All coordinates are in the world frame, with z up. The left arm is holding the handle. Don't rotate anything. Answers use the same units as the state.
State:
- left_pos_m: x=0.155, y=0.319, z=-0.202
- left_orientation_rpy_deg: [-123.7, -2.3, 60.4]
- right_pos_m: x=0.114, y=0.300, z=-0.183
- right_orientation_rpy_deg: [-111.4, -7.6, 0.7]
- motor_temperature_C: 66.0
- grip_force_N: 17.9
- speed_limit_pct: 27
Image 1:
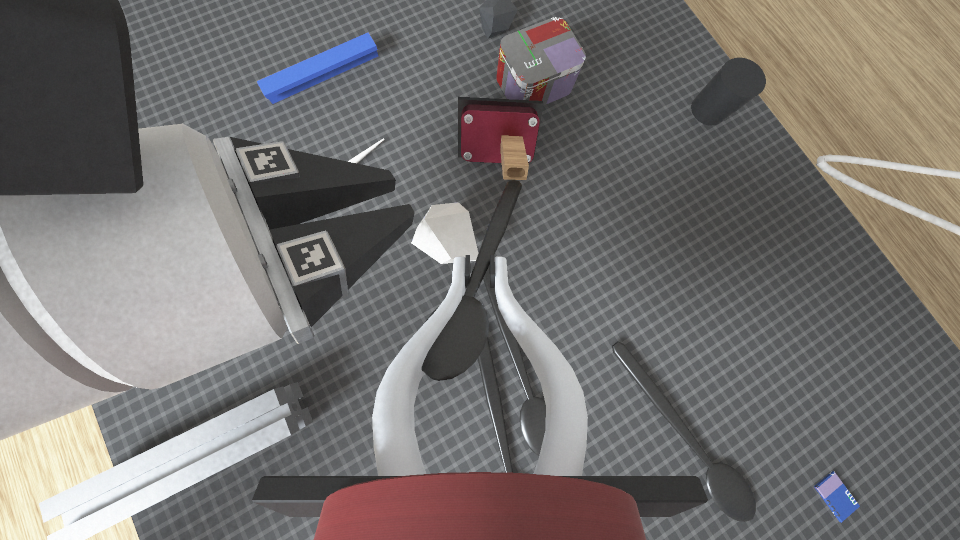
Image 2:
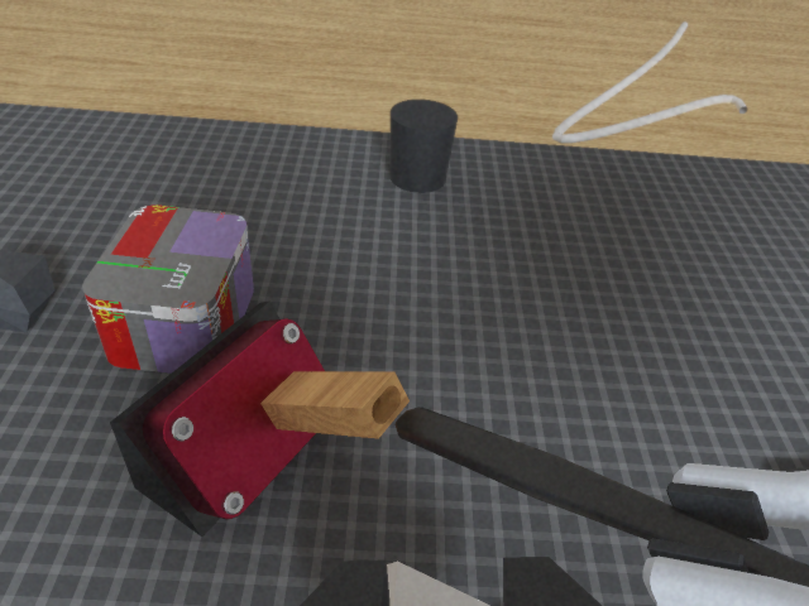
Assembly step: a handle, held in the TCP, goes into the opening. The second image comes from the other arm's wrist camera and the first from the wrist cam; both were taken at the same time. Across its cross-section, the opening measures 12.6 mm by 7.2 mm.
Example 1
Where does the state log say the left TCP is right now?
x=0.155, y=0.319, z=-0.202
